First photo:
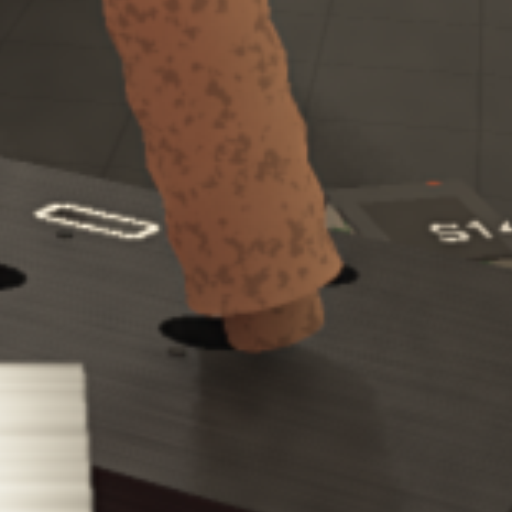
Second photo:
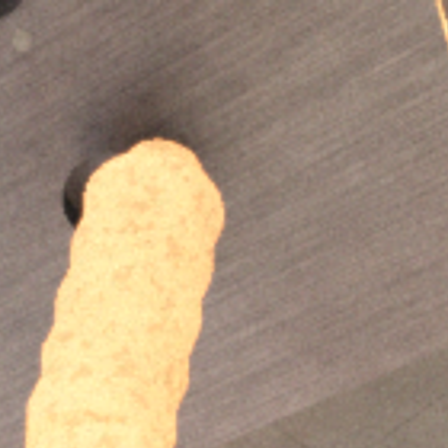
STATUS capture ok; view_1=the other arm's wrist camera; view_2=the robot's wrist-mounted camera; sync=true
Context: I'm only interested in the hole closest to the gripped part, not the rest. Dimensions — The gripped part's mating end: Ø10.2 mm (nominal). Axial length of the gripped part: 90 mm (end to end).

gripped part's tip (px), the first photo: [277, 331]
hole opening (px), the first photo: [210, 332]
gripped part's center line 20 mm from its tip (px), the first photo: [227, 151]
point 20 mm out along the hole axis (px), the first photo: [229, 149]
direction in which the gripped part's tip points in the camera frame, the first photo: [0.29, 0.92, 0.28]
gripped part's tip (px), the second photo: [162, 174]
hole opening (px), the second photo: [107, 199]
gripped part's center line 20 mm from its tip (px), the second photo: [129, 309]
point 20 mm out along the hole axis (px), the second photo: [107, 287]
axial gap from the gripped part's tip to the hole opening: 1.9 mm
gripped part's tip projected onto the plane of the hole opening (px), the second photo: [161, 167]
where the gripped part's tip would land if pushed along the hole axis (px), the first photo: [275, 348]
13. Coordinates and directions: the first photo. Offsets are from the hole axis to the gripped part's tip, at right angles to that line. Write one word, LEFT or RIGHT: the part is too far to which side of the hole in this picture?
RIGHT
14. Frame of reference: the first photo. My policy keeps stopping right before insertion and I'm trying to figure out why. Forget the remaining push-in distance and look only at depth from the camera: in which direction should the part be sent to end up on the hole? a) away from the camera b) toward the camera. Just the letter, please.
a
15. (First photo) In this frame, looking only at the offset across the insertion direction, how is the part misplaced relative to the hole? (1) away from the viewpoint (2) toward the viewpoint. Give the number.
2
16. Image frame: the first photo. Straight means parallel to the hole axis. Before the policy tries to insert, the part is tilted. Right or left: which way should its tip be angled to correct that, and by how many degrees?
Left, 21 degrees
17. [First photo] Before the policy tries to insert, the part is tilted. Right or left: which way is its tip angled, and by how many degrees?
Right, 21 degrees
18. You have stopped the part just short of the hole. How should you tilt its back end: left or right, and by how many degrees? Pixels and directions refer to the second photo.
Right, 12°
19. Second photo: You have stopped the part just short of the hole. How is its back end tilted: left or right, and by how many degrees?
Left, 12°
